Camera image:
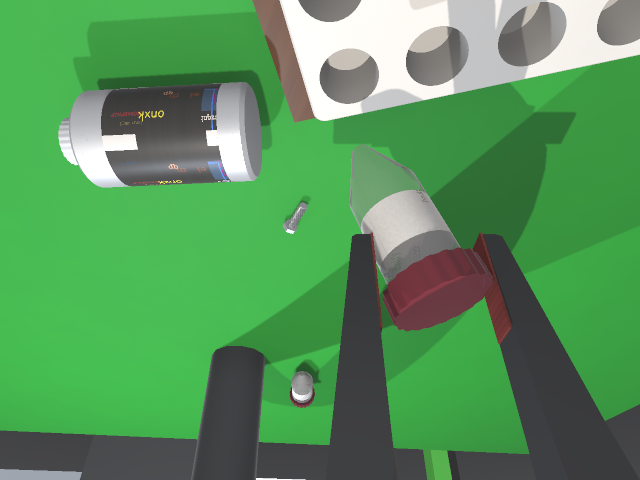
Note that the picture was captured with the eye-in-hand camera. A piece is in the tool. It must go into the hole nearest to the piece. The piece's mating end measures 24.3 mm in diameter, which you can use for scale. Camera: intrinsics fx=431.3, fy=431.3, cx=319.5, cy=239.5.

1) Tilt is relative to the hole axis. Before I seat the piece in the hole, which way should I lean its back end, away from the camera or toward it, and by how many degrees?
Toward the camera, by 7 degrees.
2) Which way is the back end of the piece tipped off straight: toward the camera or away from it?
The back end is tipped away from the camera.
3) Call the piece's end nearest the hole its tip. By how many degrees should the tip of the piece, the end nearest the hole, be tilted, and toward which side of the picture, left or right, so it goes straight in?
17° to the right
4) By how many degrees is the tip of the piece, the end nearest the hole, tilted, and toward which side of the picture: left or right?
17° to the left
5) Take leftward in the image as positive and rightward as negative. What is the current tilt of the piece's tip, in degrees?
17°
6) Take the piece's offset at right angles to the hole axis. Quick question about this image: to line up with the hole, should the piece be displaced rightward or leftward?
It should be displaced leftward.
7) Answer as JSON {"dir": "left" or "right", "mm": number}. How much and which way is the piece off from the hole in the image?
{"dir": "right", "mm": 1.6}
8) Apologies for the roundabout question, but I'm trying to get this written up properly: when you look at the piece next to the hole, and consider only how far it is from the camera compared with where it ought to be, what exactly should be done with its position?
Move it closer to the camera
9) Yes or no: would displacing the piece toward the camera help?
Yes
